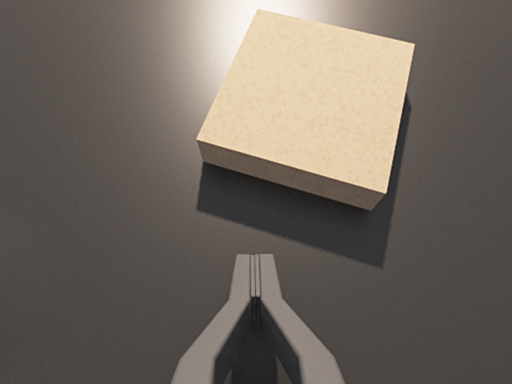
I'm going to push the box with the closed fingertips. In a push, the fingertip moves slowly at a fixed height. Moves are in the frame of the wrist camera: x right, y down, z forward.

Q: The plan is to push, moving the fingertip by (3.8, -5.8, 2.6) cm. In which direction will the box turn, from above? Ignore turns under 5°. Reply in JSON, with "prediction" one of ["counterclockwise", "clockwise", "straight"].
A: {"prediction": "counterclockwise"}

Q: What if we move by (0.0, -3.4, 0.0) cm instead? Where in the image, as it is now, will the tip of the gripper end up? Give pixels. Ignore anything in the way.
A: (254, 194)

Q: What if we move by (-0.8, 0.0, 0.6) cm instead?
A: (238, 266)

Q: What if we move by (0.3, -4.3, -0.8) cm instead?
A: (262, 172)

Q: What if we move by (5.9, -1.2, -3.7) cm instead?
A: (424, 258)
